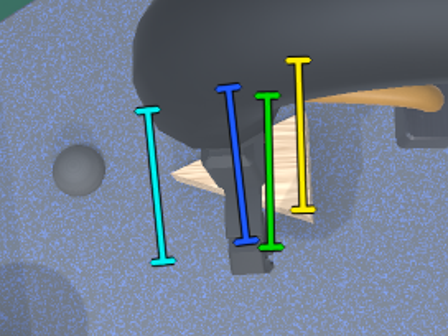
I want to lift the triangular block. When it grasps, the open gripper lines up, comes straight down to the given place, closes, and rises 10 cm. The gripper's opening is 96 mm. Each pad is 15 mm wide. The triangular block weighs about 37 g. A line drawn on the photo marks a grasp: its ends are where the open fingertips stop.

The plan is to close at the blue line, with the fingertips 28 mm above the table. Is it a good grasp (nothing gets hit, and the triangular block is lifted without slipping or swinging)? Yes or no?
No
